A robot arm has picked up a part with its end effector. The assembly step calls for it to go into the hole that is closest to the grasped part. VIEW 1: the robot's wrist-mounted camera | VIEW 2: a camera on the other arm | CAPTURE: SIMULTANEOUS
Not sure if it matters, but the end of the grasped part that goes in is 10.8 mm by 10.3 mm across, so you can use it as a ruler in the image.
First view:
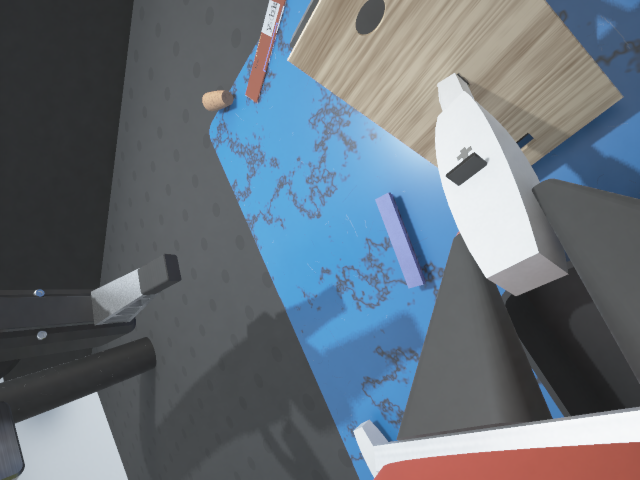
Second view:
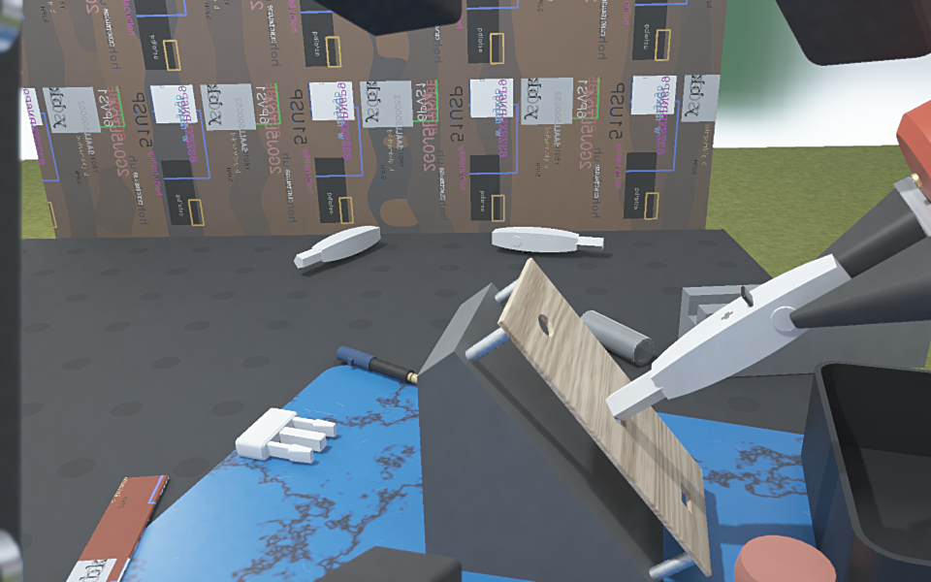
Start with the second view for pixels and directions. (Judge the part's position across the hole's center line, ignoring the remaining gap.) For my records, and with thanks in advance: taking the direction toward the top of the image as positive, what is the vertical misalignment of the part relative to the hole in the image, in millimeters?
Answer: +2 mm
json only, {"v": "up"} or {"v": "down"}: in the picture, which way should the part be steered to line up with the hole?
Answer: {"v": "down"}
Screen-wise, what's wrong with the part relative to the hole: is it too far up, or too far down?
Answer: It's too far up on the screen.
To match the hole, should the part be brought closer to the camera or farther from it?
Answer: Farther
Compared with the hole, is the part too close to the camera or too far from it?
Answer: Too close
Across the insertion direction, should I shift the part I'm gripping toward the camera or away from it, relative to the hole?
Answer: I should shift it away from the camera.
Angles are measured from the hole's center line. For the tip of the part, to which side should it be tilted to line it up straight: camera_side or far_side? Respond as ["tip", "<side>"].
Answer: ["tip", "camera_side"]
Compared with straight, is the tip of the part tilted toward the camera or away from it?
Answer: The tip is tilted 5° away from the camera.
